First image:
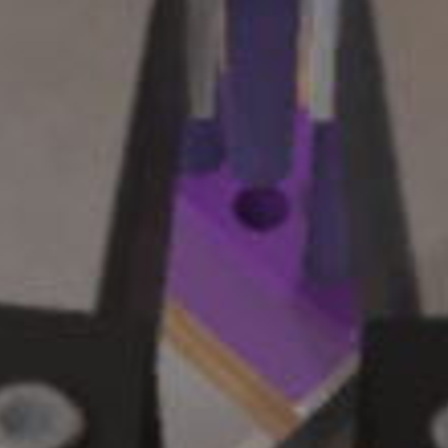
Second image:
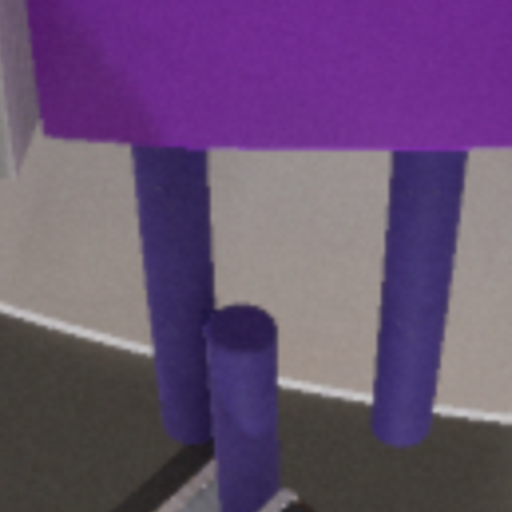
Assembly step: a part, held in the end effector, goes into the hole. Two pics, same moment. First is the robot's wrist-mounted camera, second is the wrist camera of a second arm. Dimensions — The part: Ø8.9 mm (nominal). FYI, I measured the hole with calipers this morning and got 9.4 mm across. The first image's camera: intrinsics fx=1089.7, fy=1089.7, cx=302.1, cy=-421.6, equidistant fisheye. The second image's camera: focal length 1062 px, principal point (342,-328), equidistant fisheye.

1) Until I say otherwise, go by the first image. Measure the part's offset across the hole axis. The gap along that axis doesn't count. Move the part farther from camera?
Yes
